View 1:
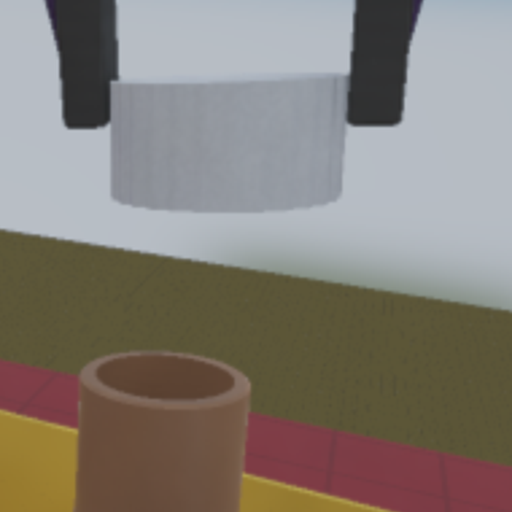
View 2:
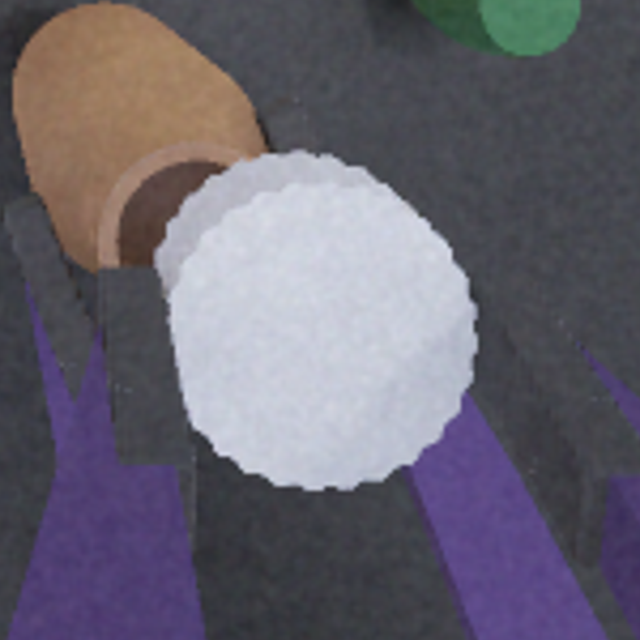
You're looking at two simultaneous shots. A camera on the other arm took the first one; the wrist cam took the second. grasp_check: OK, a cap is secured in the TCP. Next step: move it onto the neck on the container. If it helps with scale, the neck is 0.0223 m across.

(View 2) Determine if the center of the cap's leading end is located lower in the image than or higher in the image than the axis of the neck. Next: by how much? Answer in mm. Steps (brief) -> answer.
Leading end at [292, 291], neck at [196, 240]
Gap along the axis ≈ 24.3 mm
Pushed straight on, it lands at [245, 231]
Its miss has a component of 8.3 px up in the image
Scale that way ≈ 8.77 px/mm
Offset = 8.3 / 8.77 = 0.9 mm
Answer: Higher, 0.9 mm

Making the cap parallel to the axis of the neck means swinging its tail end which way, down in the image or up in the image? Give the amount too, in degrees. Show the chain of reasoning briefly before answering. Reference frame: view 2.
Leading end at [292, 291]
10 mm back along its center line: [311, 322]
If it were straight, that would be at [316, 322]
The difference has a component of 0.1 px down in the image
At about 10.86 px/mm, that's 0.1 / 10.86 = 0.0 mm
Its tail end leans asin(0.0 / 10) = 0° that way
Answer: 0°

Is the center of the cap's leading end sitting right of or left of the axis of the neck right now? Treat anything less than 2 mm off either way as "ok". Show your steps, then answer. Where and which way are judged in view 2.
Leading end at [292, 291], neck at [196, 240]
Gap along the axis ≈ 24.3 mm
Pushed straight on, it lands at [245, 231]
Its miss has a component of 49.0 px right
Scale that way ≈ 8.8 px/mm
Offset = 49.0 / 8.8 = 5.6 mm
Answer: Right

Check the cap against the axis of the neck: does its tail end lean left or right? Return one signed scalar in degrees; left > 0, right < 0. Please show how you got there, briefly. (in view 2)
Leading end at [292, 291]
10 mm back along its center line: [311, 322]
If it were straight, that would be at [316, 322]
The difference has a component of 4.4 px left
At about 10.9 px/mm, that's 4.4 / 10.9 = 0.4 mm
Its tail end leans asin(0.4 / 10) = 2° that way, so its leading end points right
Answer: +2
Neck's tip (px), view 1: [164, 376]
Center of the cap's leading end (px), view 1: [222, 195]
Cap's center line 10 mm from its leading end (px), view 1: [225, 113]
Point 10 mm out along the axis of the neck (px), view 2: [211, 263]
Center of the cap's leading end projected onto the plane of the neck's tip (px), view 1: [207, 378]

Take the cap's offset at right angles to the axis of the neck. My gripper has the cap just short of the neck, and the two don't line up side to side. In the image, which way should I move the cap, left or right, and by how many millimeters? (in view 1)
Left, 5.6 mm

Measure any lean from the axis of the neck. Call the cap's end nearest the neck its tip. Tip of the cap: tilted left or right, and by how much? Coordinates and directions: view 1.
Right by 2°

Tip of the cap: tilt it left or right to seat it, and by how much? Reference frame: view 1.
Left by 2°
